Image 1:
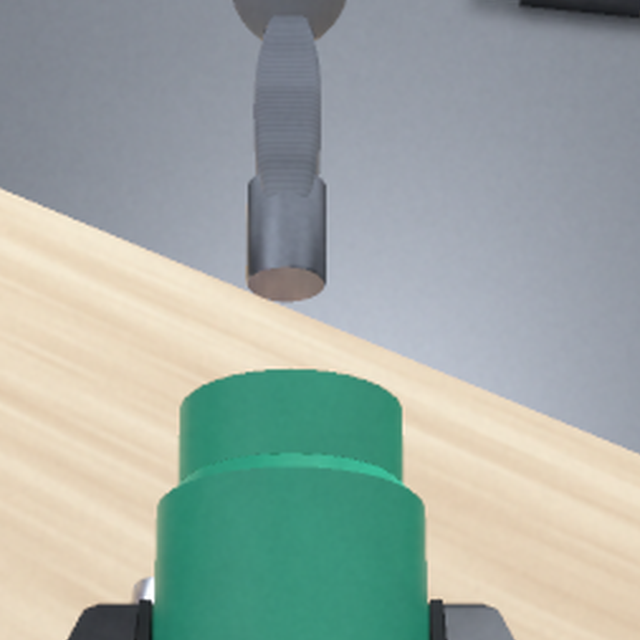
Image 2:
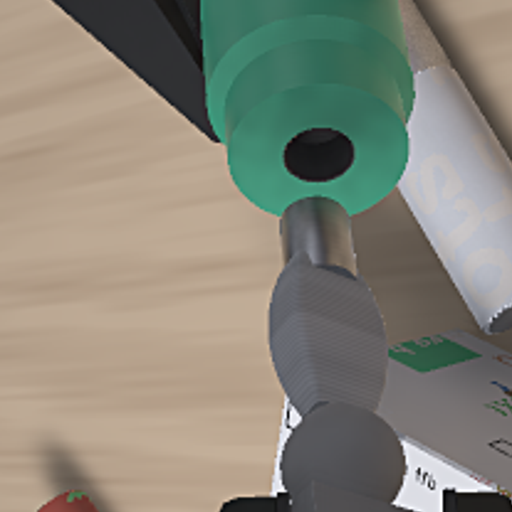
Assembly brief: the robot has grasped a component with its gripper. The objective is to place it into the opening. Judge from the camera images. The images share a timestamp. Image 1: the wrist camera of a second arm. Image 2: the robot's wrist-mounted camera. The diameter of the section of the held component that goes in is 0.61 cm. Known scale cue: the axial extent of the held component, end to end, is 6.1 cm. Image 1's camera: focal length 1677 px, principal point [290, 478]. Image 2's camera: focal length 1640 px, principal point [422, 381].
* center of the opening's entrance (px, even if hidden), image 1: [290, 413]
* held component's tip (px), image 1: [285, 285]
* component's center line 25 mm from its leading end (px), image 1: [289, 5]
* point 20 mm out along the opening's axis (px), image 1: [290, 177]
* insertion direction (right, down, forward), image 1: [0.00, 0.94, -0.34]
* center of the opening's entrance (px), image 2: [319, 155]
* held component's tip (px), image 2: [314, 220]
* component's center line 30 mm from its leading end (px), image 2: [346, 499]
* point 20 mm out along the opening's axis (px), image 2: [340, 315]
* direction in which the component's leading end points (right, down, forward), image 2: [-0.12, -0.76, 0.64]
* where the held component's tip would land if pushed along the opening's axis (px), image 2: [304, 146]
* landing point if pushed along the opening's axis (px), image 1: [285, 404]
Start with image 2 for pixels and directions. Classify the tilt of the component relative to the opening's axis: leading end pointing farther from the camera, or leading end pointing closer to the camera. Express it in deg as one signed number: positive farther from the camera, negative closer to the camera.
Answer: 0
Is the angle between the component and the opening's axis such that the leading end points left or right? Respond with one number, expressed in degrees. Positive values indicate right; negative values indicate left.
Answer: 0
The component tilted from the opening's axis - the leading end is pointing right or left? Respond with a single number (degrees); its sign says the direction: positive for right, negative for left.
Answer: 0
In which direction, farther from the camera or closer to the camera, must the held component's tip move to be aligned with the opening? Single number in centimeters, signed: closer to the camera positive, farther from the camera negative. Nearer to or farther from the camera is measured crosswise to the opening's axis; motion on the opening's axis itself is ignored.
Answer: -0.13
